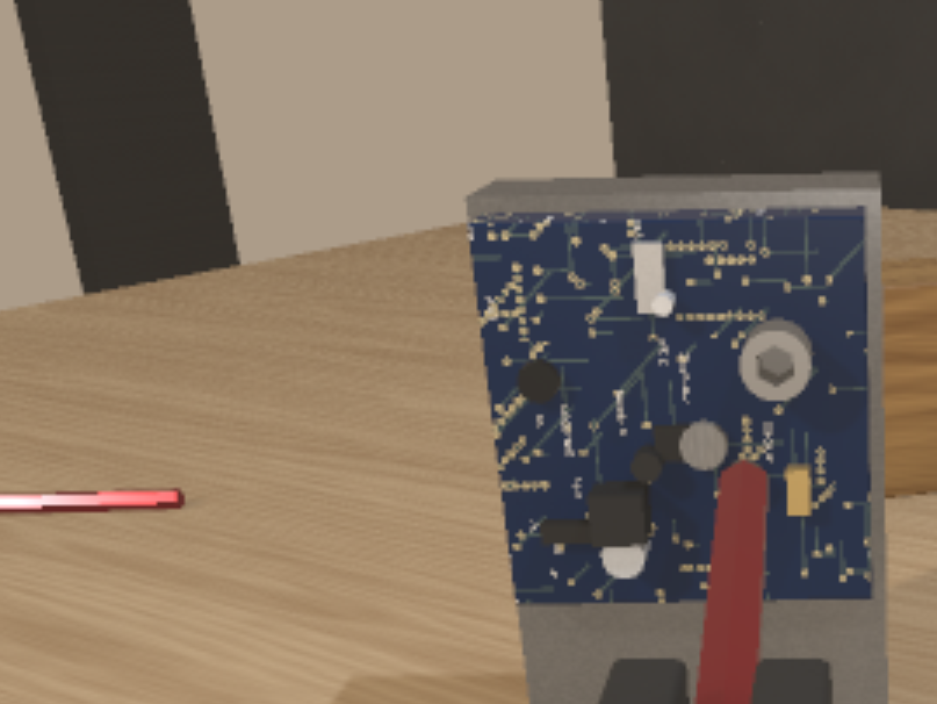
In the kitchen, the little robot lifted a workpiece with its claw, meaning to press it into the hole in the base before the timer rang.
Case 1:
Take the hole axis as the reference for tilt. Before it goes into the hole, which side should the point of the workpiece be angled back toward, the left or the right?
It should be angled back toward the right.

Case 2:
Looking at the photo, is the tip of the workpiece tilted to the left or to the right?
To the left.

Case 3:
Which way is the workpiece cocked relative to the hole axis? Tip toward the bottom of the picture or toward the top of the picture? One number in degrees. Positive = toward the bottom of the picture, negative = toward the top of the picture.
-7

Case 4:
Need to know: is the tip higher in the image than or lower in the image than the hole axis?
higher

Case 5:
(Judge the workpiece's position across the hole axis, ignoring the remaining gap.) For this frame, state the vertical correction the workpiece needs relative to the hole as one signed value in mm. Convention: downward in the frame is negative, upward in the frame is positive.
-1.9 mm

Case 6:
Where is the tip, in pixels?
(744, 483)

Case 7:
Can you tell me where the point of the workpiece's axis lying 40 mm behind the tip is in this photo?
(731, 657)

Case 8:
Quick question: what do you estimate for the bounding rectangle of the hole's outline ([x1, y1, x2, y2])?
[756, 346, 793, 385]

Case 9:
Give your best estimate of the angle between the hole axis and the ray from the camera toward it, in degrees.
13 degrees

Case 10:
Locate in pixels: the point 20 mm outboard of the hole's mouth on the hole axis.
(767, 398)

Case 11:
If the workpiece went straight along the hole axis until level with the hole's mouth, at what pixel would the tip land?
(775, 354)
